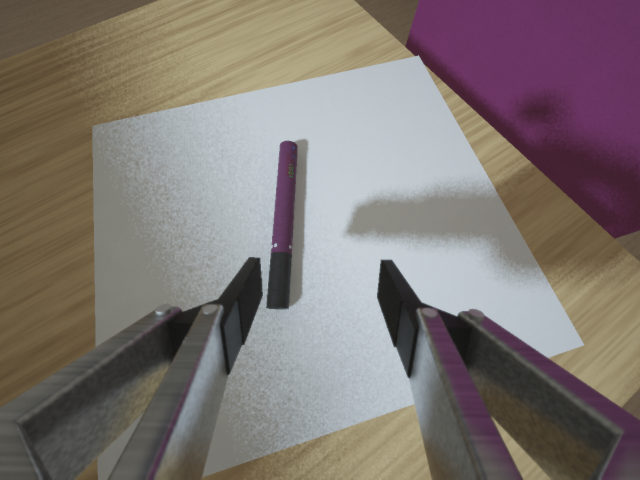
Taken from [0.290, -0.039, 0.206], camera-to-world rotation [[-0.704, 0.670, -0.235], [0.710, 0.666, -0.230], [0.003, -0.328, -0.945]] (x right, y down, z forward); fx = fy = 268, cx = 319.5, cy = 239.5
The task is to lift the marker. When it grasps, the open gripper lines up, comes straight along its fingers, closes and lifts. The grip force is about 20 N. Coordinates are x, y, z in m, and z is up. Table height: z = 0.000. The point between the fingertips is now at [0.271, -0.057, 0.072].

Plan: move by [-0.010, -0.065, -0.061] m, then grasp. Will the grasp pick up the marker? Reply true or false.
true

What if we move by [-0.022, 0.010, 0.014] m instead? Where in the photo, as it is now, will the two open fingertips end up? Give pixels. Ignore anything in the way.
[306, 252] and [433, 254]

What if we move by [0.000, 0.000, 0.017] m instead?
[254, 268] and [387, 270]

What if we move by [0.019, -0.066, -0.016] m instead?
[171, 227] and [269, 228]

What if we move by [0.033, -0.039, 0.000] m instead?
[161, 269] and [277, 271]

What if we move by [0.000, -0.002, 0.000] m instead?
[258, 274] and [375, 276]

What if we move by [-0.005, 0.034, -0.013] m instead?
[316, 321] and [429, 323]

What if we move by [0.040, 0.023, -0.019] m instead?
[240, 368] and [354, 370]
